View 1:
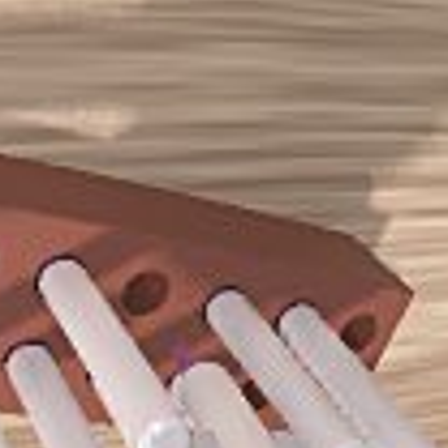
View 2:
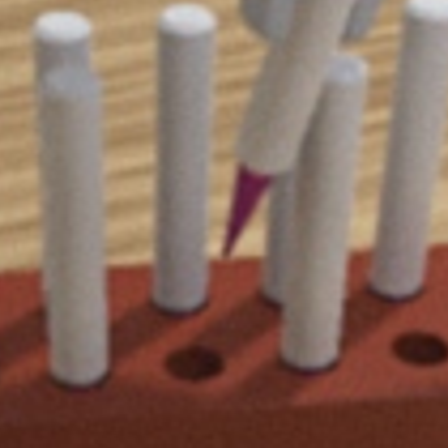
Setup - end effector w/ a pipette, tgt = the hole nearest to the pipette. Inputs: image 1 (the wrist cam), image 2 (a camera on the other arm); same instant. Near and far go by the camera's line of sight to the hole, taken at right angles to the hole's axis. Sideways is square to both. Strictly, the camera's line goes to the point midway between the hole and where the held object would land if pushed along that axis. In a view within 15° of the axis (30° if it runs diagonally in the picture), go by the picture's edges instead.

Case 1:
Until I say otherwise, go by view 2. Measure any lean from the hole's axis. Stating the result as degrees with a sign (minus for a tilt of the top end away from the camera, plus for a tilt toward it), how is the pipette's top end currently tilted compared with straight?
+5°
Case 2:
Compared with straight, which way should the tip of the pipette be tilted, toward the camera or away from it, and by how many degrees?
Toward the camera, 5°
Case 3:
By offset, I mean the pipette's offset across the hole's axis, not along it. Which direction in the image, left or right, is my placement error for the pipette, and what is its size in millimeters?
Right, 4 mm
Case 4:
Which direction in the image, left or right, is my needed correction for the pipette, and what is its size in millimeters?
Left, 4 mm
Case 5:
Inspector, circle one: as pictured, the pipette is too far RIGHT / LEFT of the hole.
Right
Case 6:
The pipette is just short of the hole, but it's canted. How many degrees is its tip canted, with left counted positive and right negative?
+14°
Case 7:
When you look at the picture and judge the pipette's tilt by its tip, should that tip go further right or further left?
The tip should go further right.
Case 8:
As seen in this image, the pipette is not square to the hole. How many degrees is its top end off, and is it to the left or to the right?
14 degrees, to the right
